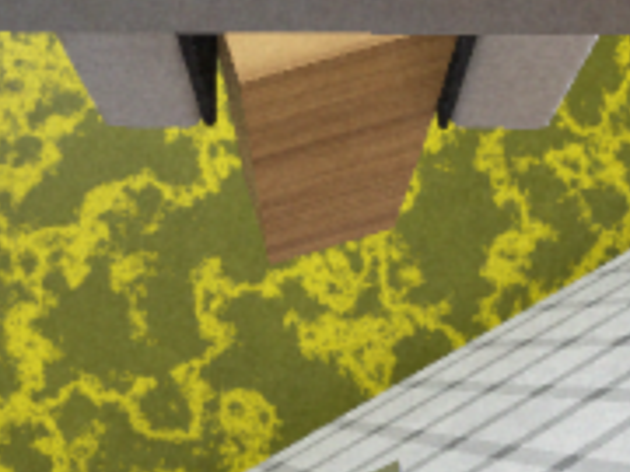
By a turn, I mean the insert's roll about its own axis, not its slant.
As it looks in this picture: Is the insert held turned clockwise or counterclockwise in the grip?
counterclockwise
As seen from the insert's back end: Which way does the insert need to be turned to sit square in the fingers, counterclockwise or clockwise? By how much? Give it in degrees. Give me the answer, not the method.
clockwise, 17.1°
